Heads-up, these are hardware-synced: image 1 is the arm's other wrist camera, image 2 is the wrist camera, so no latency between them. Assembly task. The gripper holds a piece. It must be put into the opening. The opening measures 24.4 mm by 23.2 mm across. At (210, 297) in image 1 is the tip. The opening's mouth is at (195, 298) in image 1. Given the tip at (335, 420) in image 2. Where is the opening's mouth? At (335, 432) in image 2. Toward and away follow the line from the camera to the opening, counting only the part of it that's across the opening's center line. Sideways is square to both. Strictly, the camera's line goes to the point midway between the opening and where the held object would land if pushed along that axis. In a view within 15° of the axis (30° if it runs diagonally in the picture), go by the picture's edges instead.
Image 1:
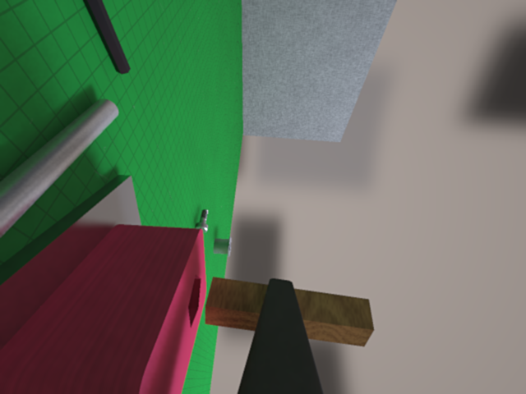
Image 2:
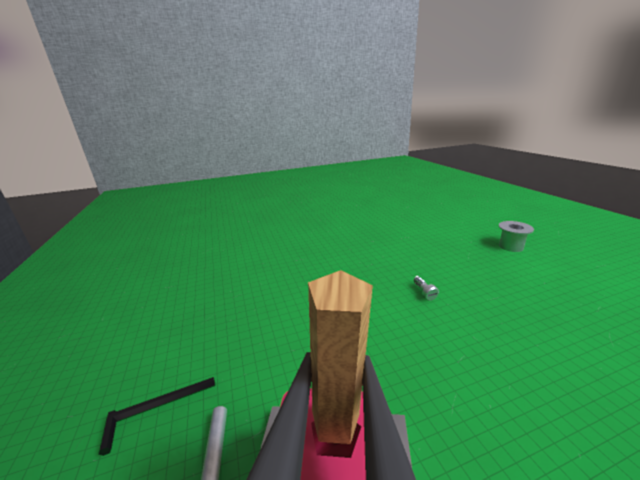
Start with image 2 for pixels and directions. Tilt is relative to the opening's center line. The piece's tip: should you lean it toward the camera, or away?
toward
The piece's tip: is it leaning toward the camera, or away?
away
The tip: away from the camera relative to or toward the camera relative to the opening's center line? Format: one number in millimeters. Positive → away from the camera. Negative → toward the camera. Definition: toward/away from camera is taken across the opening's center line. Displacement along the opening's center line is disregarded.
1
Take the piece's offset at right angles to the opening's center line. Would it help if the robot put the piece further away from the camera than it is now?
No
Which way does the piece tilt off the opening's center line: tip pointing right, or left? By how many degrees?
left, 3 degrees
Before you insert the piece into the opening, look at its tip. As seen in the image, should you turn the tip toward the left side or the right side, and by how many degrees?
The right side, 3 degrees
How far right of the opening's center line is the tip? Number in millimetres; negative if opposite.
0
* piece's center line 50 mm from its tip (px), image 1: (311, 312)
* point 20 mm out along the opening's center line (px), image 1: (236, 300)
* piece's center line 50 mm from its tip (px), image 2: (337, 345)
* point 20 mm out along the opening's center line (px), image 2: (334, 404)
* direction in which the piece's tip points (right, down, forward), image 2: [0.00, 0.87, 0.50]
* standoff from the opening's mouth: 7 mm
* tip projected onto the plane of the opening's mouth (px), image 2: (335, 430)
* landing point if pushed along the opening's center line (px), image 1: (195, 297)
